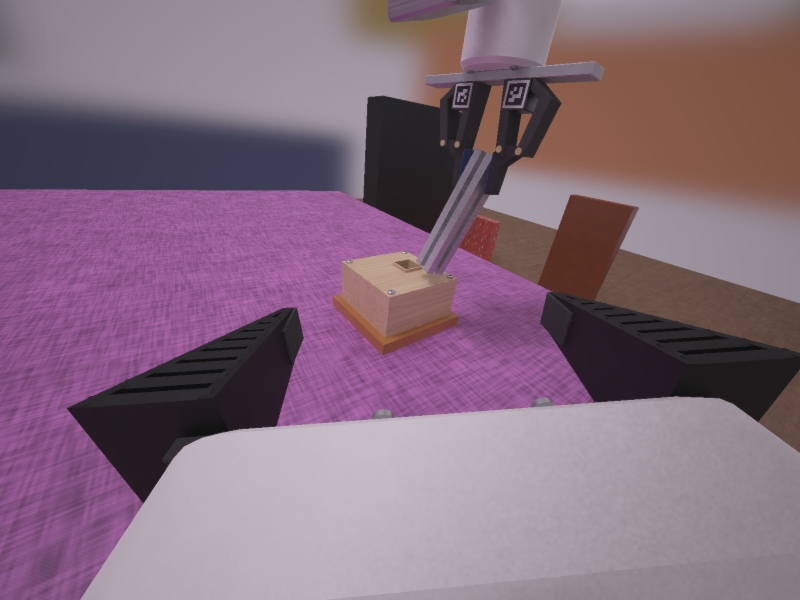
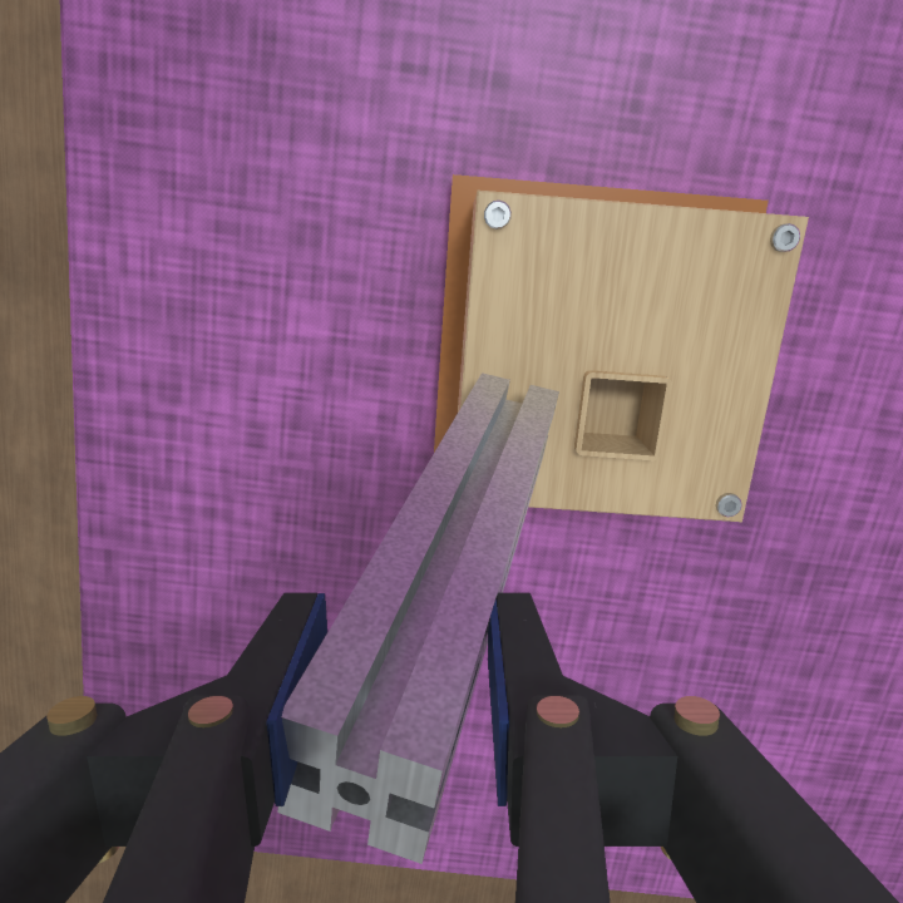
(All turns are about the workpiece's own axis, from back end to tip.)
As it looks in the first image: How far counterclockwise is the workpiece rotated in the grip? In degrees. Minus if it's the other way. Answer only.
-8

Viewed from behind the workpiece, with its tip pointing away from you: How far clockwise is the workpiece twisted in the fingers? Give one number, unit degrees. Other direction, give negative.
8
